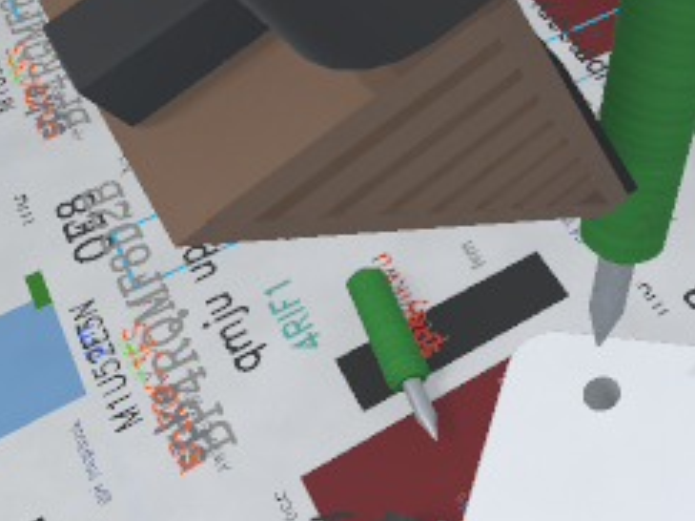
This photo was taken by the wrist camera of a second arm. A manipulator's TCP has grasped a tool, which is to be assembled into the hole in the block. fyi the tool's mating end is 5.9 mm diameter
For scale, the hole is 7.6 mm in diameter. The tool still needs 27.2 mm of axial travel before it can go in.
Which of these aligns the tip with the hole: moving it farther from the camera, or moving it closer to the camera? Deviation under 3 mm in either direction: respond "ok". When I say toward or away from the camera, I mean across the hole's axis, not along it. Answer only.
farther
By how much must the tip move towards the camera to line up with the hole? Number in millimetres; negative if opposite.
-4.2
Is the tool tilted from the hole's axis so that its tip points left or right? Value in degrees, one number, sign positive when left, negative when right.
18.3
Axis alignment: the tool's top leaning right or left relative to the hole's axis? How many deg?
right, 18.3 degrees
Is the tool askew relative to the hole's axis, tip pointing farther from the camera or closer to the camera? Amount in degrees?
closer, 11.5 degrees
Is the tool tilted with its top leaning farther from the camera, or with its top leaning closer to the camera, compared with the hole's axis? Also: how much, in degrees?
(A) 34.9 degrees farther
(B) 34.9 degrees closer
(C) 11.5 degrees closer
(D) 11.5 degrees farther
D
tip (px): (598, 344)
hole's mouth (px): (601, 393)
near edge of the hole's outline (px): (606, 410)
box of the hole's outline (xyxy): [582, 376, 620, 411]
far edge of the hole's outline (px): (597, 377)
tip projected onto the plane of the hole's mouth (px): (615, 409)
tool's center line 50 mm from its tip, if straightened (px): (548, 150)
